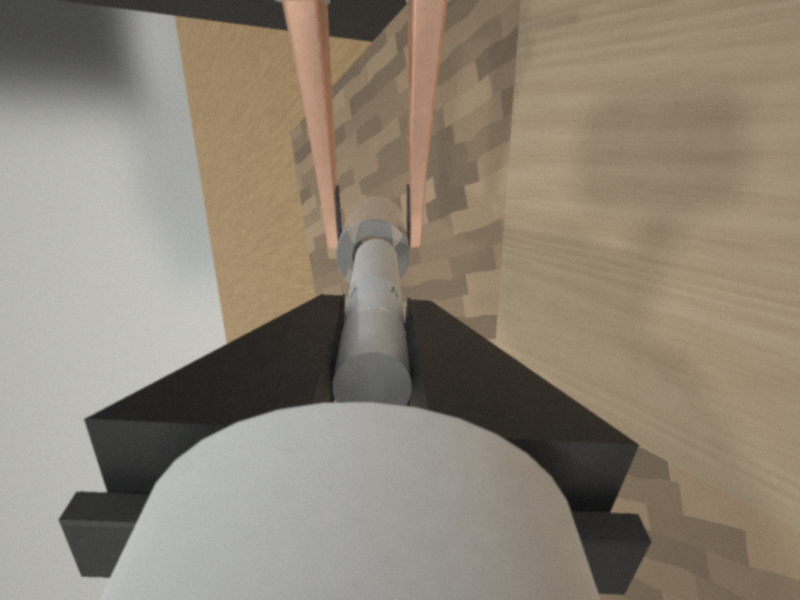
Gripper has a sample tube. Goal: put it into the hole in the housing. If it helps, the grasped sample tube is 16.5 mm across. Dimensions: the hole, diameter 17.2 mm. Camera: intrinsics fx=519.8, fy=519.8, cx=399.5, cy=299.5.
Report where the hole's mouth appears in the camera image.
[372, 256]
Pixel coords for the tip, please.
[376, 258]
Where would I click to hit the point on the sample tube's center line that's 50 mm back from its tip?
[374, 301]
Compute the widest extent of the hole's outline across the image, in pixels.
42 px
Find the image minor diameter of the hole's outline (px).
40 px
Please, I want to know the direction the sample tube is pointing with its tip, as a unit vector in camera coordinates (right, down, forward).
[-0.03, -0.34, 0.94]
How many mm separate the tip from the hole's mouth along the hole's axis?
Can't tell exactly when looking along the axis: probably 0 to 22 mm. A look from the side would help.
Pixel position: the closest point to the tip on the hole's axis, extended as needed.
[372, 261]
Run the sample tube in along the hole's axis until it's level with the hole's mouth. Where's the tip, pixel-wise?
[376, 253]
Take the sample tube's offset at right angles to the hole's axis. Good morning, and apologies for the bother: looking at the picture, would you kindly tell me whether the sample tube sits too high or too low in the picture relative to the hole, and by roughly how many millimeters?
Too high, by 1.1 mm
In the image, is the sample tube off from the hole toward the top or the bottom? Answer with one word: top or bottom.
top
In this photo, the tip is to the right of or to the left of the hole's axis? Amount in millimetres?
Right, 1.6 mm
